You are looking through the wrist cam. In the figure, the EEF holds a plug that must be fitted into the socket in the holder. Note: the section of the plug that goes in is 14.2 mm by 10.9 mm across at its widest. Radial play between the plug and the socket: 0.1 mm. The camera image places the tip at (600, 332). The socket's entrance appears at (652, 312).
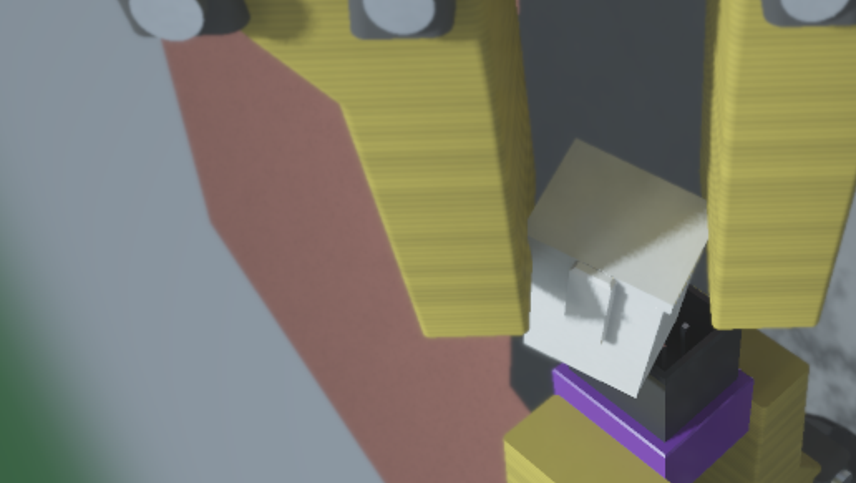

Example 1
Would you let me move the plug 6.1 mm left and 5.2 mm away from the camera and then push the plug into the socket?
Not yet. That move goes the wrong way. Tilt the plug's back end 6 degrees left and 17 degrees away from the camera, pivoting on its tip. Roll it 19 degrees clockwise, as seen from its back end. Shift the plug 6.1 mm right and 5.2 mm away from the camera. Then guide it straight in.
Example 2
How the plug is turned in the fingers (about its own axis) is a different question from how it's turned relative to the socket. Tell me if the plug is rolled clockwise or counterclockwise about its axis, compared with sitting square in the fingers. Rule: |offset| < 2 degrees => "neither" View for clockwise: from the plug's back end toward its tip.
clockwise
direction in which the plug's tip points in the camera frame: [-0.09, 0.35, 0.93]
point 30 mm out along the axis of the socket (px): (651, 115)
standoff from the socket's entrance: 2.8 mm
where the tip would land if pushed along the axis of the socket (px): (601, 347)
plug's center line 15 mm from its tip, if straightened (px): (595, 240)
